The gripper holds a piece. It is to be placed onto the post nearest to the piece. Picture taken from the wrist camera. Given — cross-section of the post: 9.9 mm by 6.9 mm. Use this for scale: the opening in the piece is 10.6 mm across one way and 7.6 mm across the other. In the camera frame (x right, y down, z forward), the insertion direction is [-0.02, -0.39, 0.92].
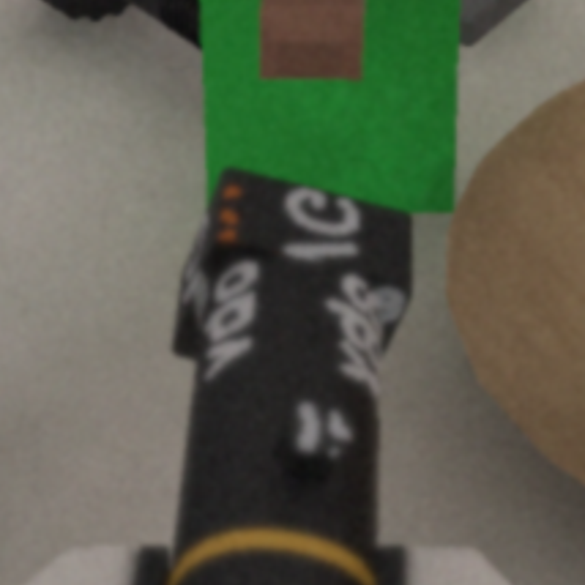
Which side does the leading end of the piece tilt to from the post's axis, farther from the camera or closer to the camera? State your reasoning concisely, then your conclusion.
If it were straight, the piece would be seen about 34° from end-on
It's seen about 43° from end-on
Its back end leans 43 - 34 = 9° farther from the camera, so its leading end points closer to the camera
Answer: closer
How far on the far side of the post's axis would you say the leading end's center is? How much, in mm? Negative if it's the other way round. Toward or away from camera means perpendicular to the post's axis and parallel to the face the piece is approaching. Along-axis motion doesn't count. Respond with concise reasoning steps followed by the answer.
Leading end at (296, 245), post at (310, 57)
Gap along the axis ≈ 26.0 mm
Pushed straight on, it lands at (309, 91)
Its miss has a component of 34.3 px farther from the camera
Scale that way ≈ 9.1 px/mm
Offset = 34.3 / 9.1 = 3.8 mm
Answer: 3.8
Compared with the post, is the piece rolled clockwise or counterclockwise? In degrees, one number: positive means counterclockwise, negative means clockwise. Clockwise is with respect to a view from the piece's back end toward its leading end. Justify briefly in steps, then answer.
Across its leading end, its midline runs from (201, 221) to (390, 268)
Matched to the post, that would run from (197, 244) to (395, 245)
So it's rolled about 18° clockwise
Answer: -18
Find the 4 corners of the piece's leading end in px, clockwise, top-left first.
(223, 162), (416, 211), (364, 323), (179, 278)
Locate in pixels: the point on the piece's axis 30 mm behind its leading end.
(275, 539)
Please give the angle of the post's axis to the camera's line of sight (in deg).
29°
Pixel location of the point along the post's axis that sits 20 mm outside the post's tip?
(300, 168)
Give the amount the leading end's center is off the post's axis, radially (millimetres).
3.8 mm
